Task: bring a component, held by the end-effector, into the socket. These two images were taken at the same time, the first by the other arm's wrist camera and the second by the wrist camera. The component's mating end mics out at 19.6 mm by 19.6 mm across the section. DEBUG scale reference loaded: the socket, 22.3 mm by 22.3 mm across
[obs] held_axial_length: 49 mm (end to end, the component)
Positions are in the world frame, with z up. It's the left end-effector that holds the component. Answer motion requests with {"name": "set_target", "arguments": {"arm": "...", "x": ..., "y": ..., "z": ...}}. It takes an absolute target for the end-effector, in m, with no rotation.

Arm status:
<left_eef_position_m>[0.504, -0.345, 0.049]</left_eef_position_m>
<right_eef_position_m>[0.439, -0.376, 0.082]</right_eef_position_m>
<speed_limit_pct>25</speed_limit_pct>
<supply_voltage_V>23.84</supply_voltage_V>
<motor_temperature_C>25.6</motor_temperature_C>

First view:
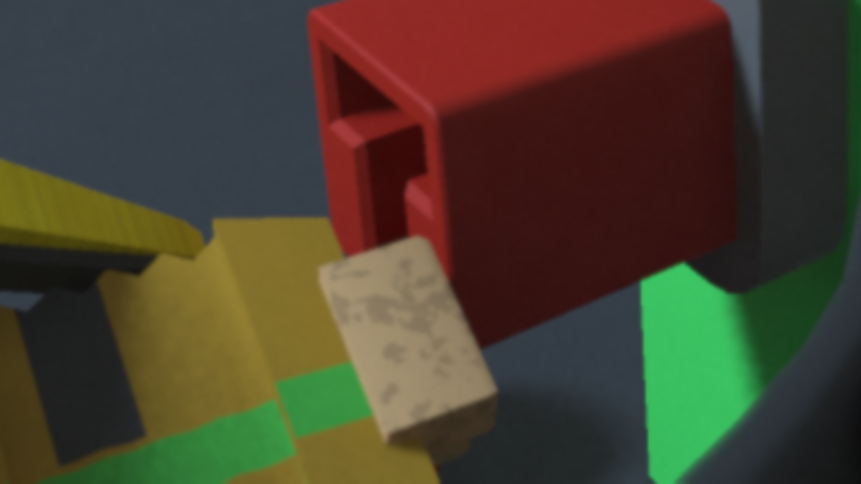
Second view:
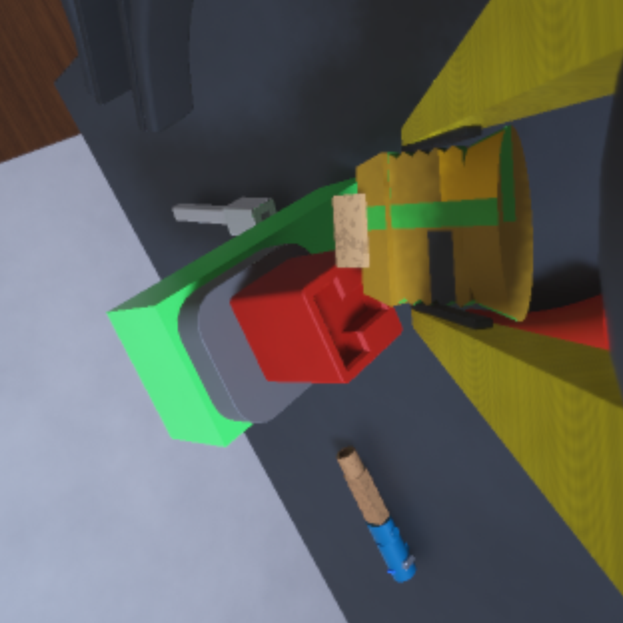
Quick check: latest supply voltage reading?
23.84 V

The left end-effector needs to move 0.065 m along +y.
{"name": "set_target", "arguments": {"arm": "left", "x": 0.504, "y": -0.280, "z": 0.049}}
